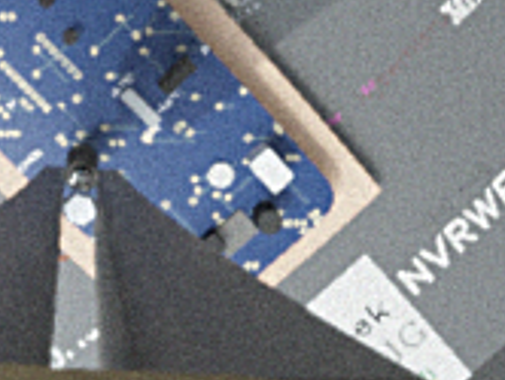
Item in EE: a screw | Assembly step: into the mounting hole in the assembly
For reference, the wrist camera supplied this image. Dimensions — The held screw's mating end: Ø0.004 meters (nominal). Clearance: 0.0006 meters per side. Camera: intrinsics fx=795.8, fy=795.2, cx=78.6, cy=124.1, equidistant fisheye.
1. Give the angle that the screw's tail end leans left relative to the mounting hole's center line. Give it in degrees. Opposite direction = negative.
1
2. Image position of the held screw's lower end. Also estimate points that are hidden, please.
[81, 177]
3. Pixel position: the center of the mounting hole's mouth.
[81, 176]
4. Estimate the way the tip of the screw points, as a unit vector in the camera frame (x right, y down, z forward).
[0.02, -0.24, 0.97]
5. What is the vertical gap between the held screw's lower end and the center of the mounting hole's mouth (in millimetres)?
1.8 mm
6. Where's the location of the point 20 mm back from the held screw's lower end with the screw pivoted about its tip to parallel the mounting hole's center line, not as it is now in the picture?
[80, 208]
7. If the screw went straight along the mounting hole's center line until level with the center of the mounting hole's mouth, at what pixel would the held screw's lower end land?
[81, 175]
